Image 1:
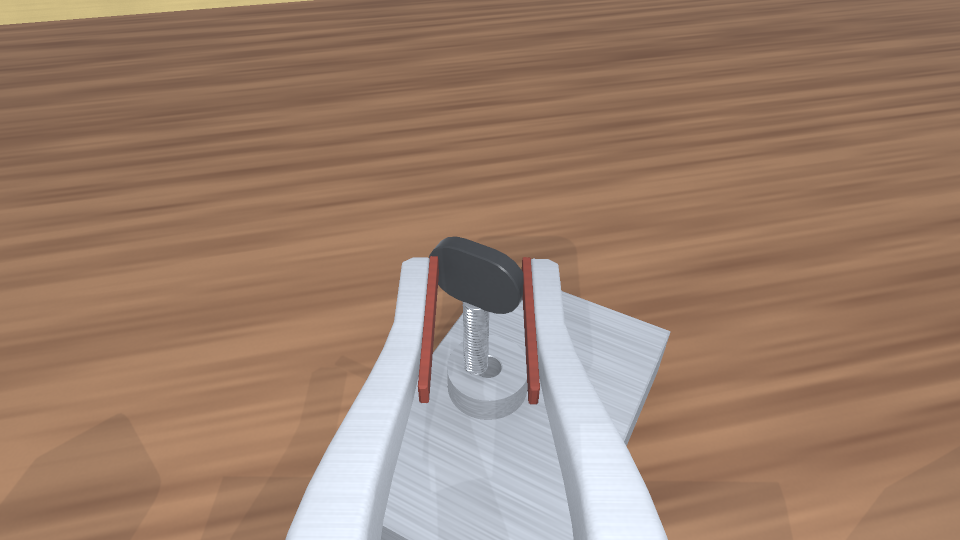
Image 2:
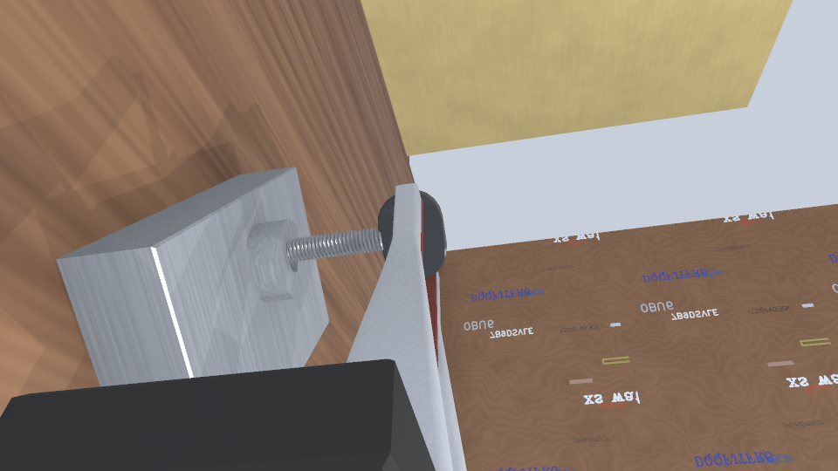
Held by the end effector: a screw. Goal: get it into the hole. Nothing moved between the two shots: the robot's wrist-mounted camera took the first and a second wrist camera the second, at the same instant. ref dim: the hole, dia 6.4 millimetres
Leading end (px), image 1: (475,365)
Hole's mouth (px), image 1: (488,366)
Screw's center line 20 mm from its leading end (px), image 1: (476,309)
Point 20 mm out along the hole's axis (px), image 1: (489,310)
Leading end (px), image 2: (290,250)
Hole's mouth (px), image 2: (293,258)
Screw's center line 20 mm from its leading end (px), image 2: (370,240)
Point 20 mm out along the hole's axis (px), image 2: (372,249)
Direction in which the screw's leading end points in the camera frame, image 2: [-0.98, 0.12, 0.13]
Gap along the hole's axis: 0 mm
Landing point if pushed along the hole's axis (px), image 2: (289,250)
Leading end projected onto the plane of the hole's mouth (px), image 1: (475,366)
